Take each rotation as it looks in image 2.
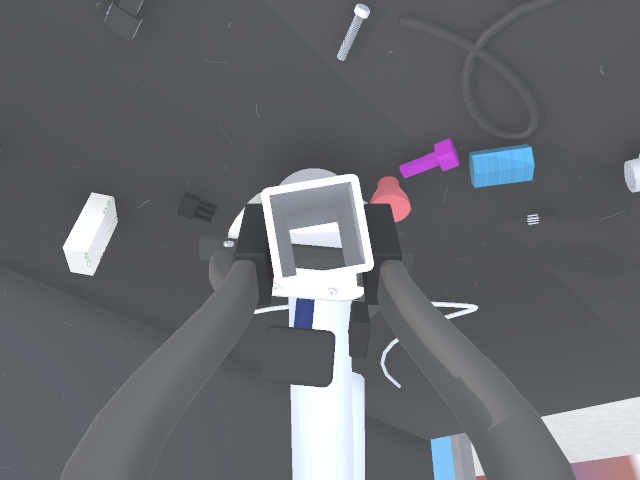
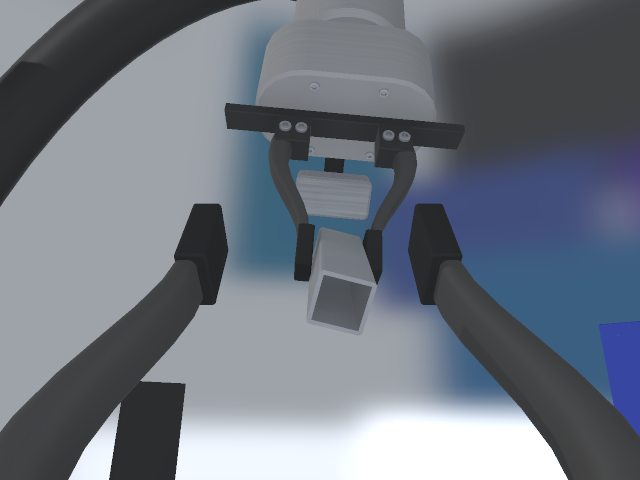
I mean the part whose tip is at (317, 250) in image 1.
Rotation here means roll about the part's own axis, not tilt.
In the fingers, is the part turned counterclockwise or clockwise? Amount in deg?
9.7° clockwise
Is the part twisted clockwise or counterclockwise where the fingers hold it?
Clockwise
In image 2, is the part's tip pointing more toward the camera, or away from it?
Toward
